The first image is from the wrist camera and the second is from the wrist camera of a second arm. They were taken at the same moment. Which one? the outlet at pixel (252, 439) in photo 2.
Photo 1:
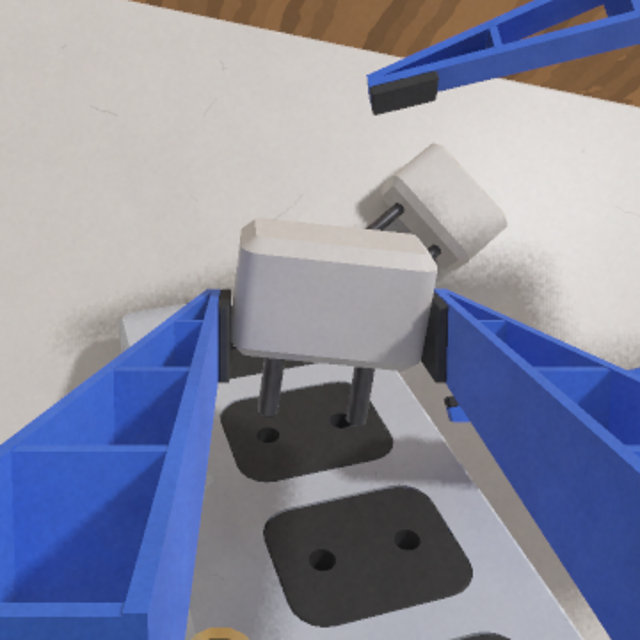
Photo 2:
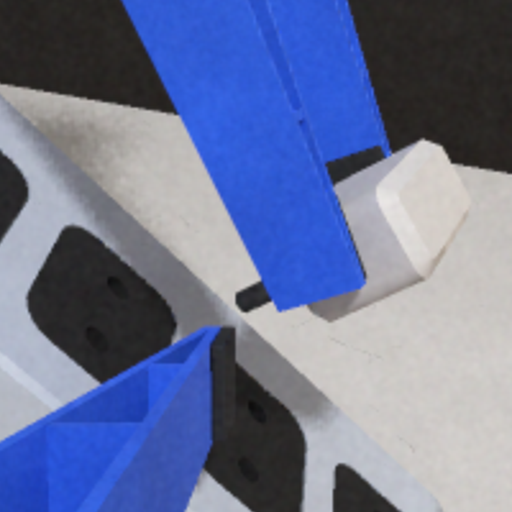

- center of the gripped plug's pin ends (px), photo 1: [311, 417]
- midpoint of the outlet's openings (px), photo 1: [304, 427]
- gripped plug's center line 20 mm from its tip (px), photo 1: [324, 331]
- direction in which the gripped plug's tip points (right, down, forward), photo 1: [-0.12, 0.95, 0.28]
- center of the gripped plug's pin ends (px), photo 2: [259, 284]
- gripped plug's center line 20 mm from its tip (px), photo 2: [342, 244]
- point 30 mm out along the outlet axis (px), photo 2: [363, 358]
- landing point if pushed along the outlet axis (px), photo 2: [176, 350]
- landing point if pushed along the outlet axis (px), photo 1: [310, 499]
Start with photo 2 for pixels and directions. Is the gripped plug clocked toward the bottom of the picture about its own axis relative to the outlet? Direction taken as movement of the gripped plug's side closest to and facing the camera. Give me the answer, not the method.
no
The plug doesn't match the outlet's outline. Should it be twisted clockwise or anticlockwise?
anticlockwise
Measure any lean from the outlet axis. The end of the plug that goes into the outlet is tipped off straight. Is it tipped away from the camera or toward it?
away
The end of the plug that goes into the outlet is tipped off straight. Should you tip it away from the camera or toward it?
toward
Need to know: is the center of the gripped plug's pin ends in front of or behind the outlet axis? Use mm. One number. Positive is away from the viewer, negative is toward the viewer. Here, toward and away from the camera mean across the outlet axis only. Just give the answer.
-3.2
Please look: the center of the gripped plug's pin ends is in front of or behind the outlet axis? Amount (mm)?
3.2 mm in front
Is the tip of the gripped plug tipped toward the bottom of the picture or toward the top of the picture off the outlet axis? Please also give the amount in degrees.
11° up
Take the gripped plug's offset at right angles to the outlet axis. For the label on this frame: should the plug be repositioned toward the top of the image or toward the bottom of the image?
Bottom
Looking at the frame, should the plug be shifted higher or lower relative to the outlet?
Lower
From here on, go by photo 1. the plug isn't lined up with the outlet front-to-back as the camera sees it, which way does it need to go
back, away from the camera
